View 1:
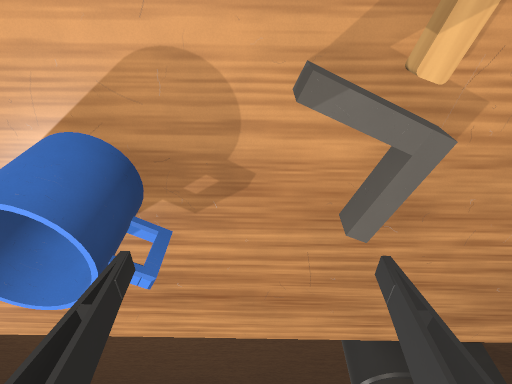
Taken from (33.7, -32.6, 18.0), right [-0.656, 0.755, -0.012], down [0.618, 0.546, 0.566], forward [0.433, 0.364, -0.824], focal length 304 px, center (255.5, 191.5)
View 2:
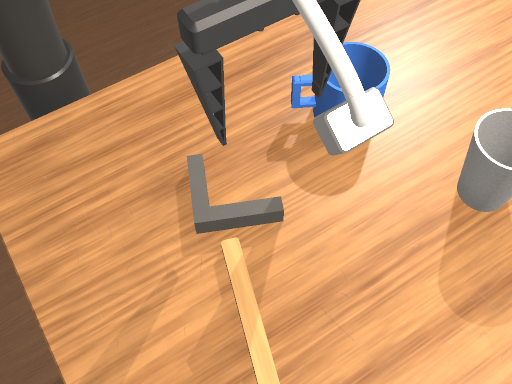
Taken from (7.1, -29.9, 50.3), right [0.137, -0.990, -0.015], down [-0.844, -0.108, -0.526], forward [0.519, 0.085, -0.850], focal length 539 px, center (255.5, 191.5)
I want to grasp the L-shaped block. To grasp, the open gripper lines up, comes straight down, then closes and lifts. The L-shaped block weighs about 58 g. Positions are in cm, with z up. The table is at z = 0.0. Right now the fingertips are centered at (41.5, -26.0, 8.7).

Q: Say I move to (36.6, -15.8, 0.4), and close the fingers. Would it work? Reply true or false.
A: true

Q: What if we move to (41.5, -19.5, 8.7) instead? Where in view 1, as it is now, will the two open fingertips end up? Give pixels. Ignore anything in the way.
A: (245, 318) and (453, 322)

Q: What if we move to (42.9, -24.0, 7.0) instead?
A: (164, 268) and (367, 272)

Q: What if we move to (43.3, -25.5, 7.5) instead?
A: (133, 265) and (346, 269)

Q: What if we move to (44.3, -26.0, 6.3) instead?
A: (123, 254) and (320, 258)
